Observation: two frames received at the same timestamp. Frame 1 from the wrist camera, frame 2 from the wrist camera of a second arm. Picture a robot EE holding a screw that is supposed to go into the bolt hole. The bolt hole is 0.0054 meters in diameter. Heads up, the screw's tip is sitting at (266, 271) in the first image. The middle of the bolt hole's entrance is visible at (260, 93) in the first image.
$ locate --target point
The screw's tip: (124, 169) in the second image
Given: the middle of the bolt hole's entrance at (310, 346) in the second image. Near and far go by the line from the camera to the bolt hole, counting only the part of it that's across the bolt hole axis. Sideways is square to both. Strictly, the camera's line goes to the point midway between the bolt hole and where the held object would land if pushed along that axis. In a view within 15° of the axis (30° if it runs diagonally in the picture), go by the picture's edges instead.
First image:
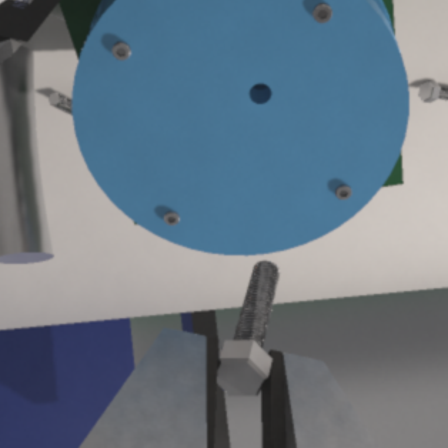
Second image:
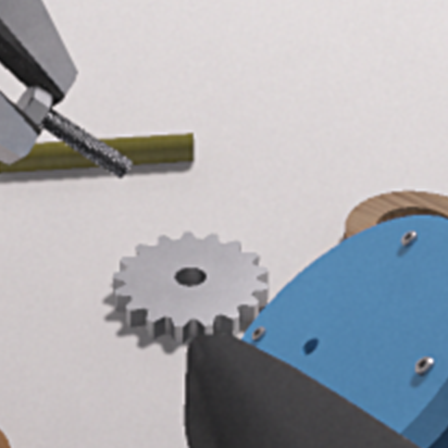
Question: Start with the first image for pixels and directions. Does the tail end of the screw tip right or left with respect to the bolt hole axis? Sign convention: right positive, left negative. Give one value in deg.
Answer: -10
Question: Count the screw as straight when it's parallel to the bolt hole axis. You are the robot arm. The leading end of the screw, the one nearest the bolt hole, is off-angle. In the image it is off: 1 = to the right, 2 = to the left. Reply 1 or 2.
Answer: 1
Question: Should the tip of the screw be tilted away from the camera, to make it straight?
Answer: No
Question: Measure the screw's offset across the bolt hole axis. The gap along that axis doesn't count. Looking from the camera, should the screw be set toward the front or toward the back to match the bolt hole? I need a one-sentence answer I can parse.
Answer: It should be set toward the front.
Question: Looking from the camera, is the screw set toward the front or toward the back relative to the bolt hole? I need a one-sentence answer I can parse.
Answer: It is set toward the back.
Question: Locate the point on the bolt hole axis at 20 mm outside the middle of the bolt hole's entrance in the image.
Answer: (261, 137)
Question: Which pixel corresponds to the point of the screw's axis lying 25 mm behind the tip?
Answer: (241, 367)
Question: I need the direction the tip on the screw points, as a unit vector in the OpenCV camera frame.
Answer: [0.20, -0.62, 0.76]
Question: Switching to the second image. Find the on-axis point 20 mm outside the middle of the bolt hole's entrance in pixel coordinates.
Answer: (255, 296)
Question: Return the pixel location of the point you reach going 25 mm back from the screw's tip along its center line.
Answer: (33, 109)
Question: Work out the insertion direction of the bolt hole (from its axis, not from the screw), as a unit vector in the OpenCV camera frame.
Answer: [0.69, 0.61, 0.38]
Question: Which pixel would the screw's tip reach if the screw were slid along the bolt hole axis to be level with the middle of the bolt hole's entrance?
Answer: (312, 344)
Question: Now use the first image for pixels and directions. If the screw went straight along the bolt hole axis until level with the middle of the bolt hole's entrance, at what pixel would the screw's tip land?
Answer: (262, 96)
